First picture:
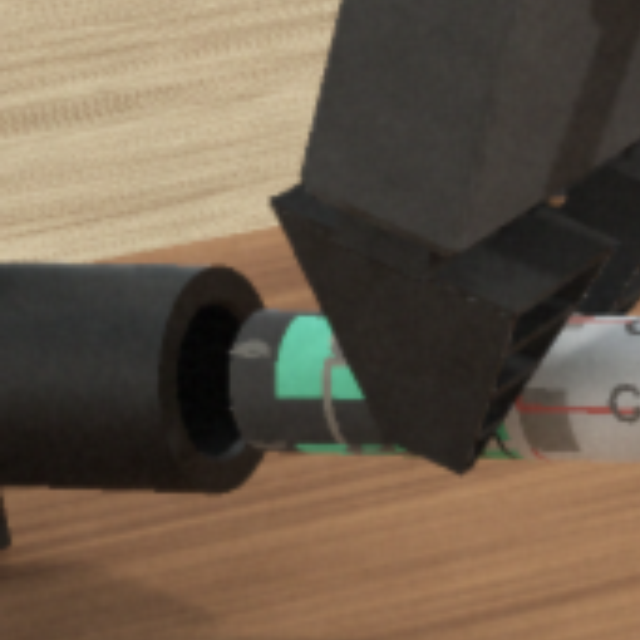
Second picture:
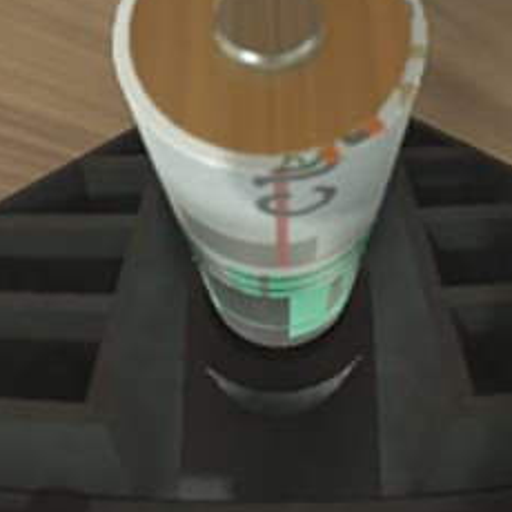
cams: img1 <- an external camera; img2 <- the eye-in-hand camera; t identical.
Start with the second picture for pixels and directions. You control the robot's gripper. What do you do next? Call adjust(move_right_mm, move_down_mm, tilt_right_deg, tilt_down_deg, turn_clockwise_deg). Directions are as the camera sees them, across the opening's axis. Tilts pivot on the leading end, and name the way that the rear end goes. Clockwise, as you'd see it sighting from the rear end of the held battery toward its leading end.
adjust(-0.2, -0.1, 0, 0, 0)

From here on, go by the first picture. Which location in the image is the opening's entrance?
x=220, y=380

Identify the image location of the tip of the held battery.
x=264, y=380

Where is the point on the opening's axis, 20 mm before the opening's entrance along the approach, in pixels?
x=339, y=383

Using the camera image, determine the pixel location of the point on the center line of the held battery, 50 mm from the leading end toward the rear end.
x=570, y=388

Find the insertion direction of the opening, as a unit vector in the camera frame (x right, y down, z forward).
[-0.95, -0.05, 0.32]

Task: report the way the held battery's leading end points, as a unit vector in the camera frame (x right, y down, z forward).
[-0.95, -0.05, 0.31]

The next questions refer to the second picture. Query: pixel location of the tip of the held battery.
x=280, y=277

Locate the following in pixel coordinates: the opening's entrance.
x=278, y=288

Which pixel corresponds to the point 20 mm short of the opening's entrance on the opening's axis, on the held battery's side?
x=278, y=255

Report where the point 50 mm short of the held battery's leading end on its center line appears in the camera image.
x=275, y=144

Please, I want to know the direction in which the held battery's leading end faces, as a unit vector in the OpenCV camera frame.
[0.10, 0.44, 0.89]

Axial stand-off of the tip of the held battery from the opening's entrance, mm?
7.6 mm

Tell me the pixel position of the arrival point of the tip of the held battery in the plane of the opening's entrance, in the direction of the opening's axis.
x=280, y=289

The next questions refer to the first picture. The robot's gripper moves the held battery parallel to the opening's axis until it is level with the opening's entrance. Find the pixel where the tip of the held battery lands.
x=219, y=379
